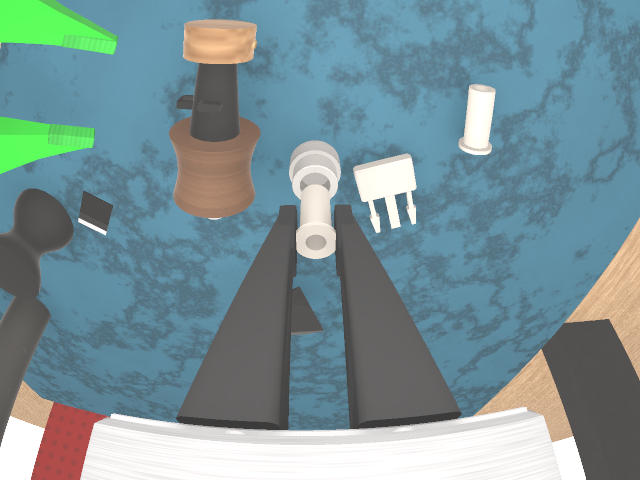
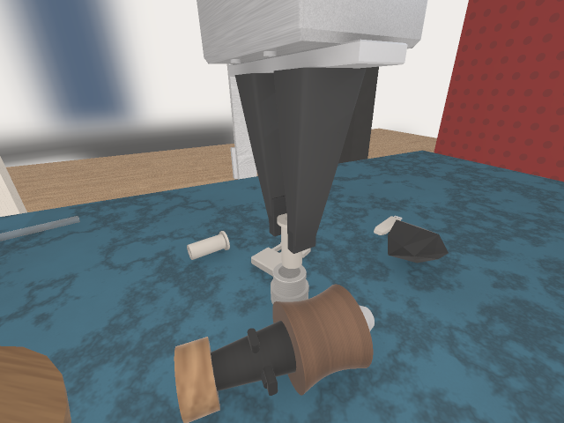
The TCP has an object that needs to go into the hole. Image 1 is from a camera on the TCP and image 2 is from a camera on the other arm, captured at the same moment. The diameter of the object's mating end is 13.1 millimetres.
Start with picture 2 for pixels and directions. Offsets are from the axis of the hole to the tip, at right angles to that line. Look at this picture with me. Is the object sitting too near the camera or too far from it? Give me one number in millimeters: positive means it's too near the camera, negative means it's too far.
-1.1 mm
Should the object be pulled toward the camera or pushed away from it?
pulled
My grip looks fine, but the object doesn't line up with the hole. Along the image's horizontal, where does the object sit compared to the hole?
To the right of it.
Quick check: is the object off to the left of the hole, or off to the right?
It's off to the right.
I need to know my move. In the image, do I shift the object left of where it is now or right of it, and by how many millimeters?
Left of it, 1.6 mm
